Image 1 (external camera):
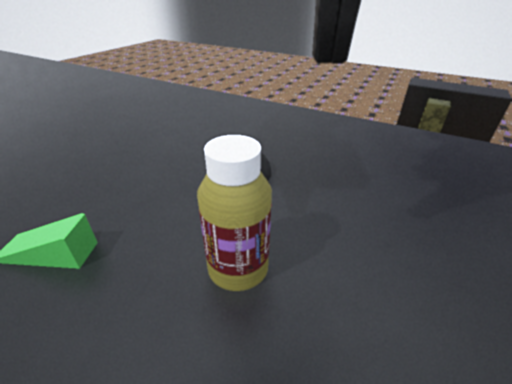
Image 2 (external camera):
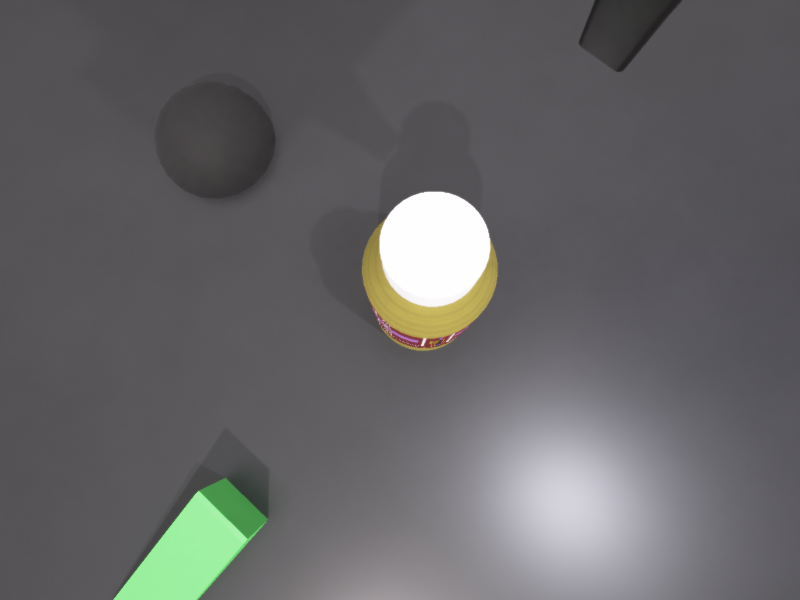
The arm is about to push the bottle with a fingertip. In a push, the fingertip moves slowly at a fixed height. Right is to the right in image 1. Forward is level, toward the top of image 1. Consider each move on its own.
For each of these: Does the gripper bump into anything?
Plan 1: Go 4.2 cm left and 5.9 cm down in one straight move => Yes.
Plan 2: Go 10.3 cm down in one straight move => No.
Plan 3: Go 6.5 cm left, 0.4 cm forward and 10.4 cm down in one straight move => Yes.
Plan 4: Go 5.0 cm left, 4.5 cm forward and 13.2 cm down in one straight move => Yes.
